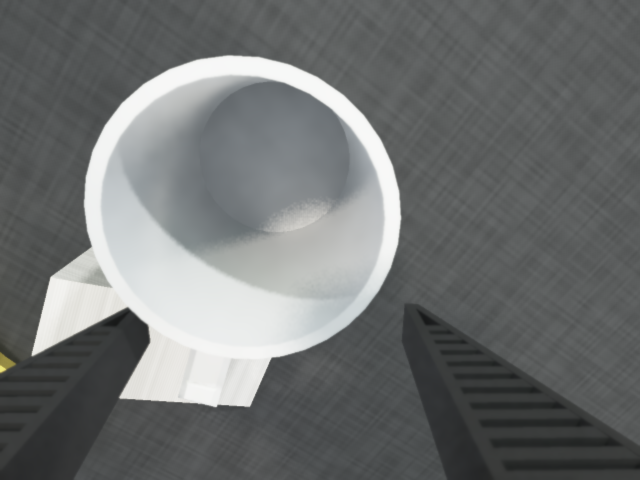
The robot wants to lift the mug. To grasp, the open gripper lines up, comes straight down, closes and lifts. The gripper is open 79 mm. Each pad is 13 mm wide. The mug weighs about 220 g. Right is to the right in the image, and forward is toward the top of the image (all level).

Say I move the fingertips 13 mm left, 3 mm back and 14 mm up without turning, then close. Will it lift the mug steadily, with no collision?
No.

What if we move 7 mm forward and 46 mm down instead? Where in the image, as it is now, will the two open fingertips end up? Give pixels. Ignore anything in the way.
[184, 251] and [380, 252]

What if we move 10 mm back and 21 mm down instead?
[171, 318] and [389, 317]

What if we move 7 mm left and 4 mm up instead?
[121, 329] and [383, 328]

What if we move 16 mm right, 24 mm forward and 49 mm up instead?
[128, 339] and [543, 337]

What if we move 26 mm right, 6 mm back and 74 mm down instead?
[259, 256] and [426, 256]

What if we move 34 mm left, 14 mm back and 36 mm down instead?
[97, 309] and [298, 309]
